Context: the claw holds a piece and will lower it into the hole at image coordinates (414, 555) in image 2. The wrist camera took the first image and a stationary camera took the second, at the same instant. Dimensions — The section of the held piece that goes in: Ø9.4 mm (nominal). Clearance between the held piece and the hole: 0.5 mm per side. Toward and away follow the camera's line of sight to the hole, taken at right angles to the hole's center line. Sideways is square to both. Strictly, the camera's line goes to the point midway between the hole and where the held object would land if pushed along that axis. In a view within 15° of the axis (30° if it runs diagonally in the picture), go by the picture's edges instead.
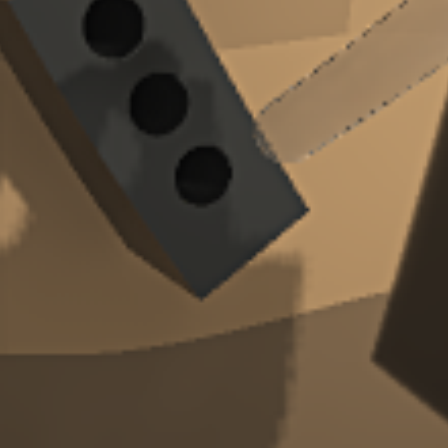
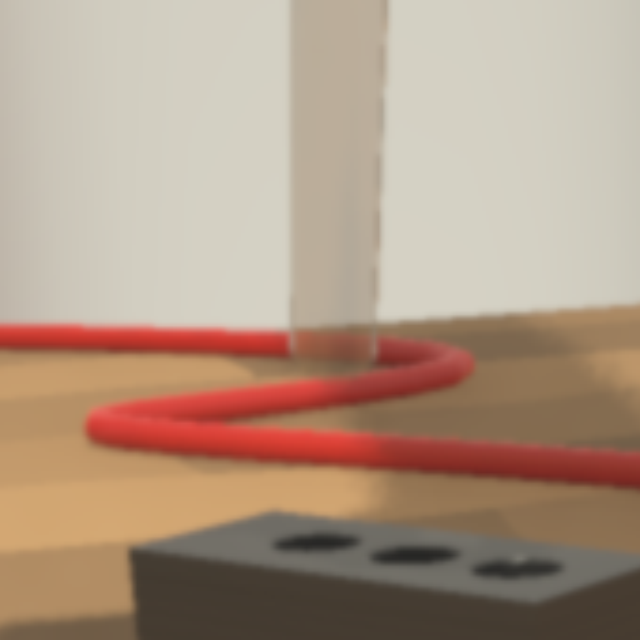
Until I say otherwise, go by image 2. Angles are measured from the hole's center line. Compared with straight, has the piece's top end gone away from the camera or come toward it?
Toward

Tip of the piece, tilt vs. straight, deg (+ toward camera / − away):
-33.1°

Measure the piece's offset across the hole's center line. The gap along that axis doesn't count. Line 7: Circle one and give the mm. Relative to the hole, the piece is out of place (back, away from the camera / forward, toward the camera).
Forward, toward the camera, 1.4 mm
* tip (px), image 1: [279, 136]
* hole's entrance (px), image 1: [160, 104]
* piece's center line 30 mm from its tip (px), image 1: [408, 44]
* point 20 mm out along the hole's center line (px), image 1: [222, 130]
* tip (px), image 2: [333, 357]
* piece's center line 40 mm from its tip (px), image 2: [338, 41]
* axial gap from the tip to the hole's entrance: 22.8 mm
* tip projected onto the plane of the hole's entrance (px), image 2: [347, 560]
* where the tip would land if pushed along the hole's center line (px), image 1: [204, 108]
